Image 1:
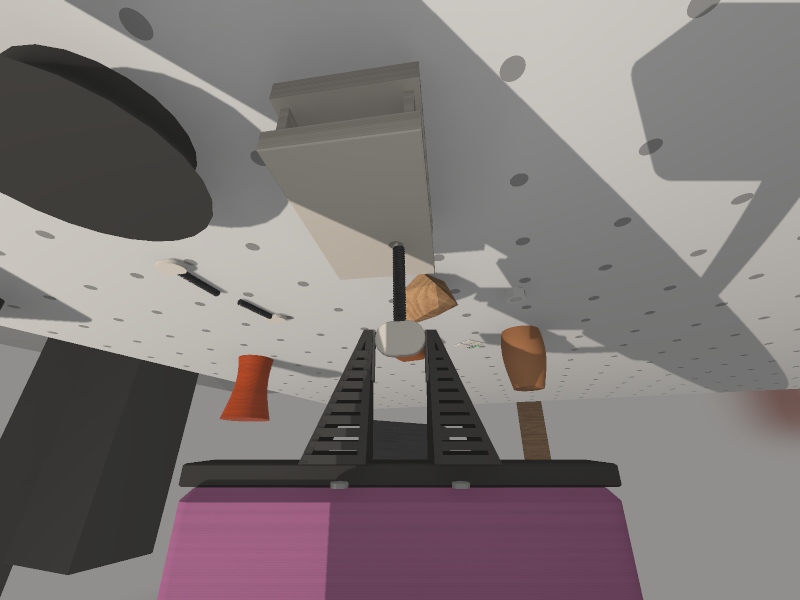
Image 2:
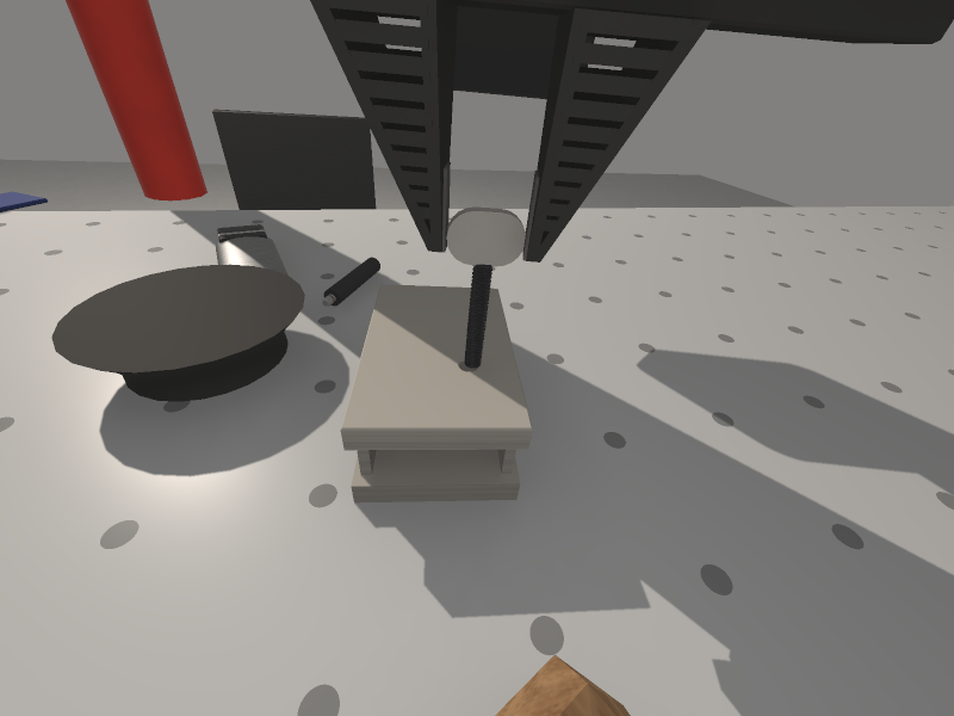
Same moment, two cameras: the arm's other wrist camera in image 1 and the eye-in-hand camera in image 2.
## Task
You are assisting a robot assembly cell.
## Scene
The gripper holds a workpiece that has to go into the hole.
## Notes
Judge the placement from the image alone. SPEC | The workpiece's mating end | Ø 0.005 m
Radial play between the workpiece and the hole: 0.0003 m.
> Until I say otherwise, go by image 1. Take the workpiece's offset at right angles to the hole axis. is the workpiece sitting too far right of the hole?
yes

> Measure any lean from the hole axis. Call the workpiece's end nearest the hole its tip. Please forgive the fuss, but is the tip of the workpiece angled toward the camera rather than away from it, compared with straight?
Yes
